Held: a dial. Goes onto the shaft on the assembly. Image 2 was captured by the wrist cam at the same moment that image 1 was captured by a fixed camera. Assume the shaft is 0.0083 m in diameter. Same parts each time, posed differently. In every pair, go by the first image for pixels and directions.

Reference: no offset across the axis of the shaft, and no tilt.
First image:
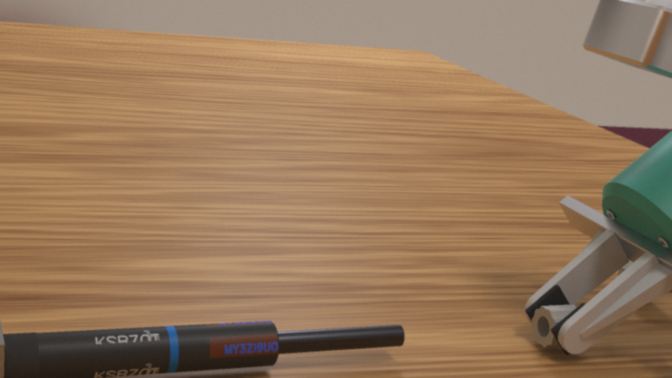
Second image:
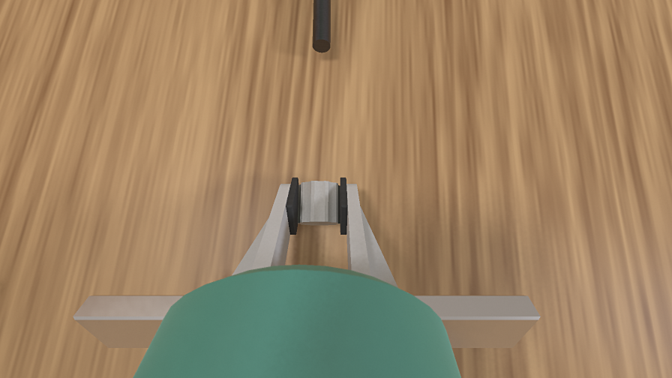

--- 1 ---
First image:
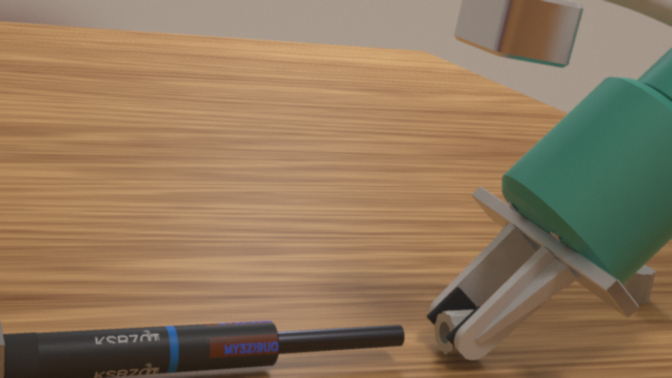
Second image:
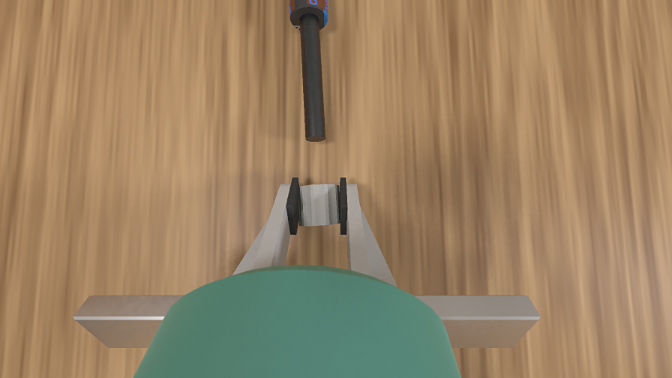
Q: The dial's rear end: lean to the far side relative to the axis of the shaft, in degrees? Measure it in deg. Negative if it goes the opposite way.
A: 0.1

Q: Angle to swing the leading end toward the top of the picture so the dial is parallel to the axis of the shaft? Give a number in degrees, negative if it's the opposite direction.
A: 0.0
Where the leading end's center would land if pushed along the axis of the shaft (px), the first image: (399, 335)
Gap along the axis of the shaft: 19.4 mm

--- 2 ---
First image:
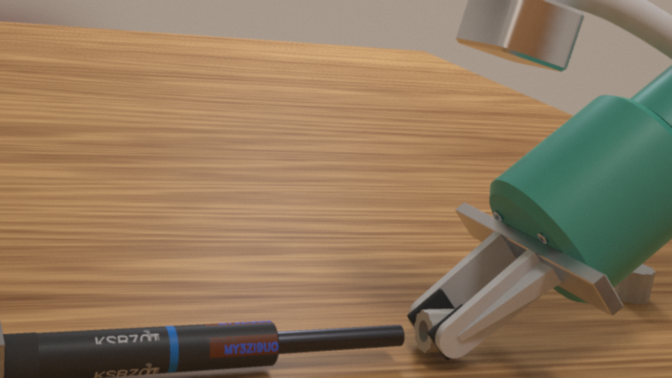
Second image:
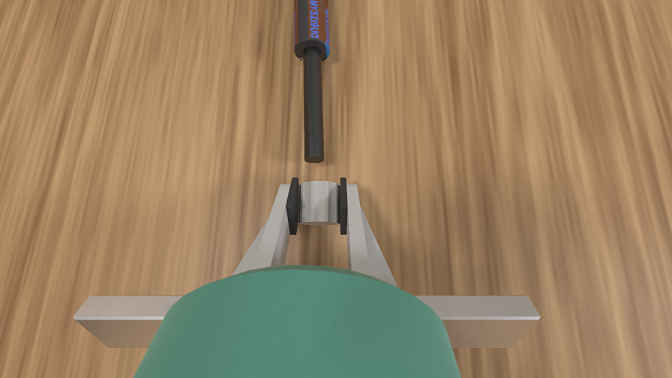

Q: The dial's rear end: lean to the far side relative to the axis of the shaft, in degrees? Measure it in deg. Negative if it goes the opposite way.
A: -1.8

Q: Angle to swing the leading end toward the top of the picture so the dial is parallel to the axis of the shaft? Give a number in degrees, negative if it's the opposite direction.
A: -1.2
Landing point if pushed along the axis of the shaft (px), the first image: (397, 332)
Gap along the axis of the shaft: 11.1 mm

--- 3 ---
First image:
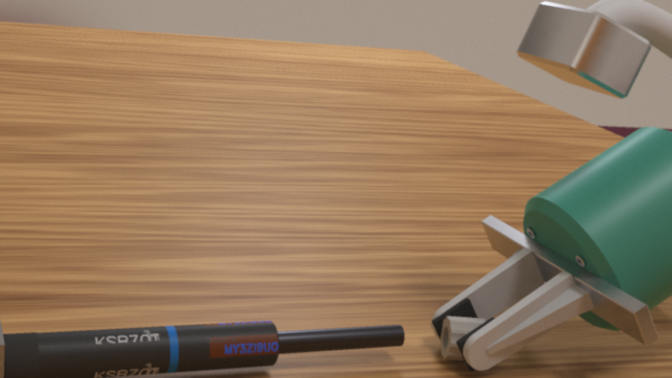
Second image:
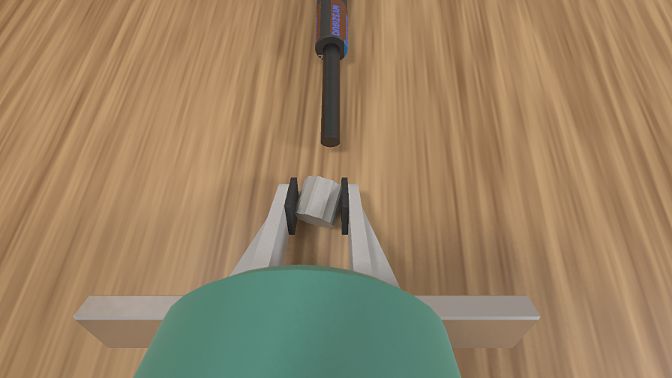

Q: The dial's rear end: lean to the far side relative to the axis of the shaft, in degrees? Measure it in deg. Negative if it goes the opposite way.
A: -13.9

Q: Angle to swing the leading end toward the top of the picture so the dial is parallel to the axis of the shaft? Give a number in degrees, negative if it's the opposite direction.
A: -7.2
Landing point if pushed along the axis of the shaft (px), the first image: (401, 340)
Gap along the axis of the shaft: 19.0 mm

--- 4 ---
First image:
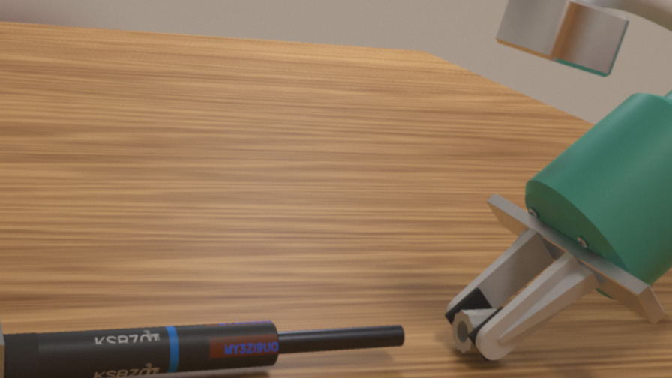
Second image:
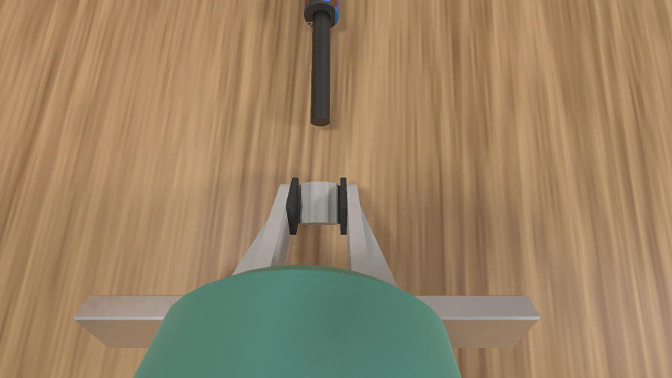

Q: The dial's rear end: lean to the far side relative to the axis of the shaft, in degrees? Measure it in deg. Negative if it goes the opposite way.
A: 0.0

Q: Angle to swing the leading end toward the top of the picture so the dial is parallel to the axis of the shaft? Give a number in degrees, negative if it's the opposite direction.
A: 0.1
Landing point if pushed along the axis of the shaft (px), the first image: (399, 335)
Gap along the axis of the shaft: 27.4 mm
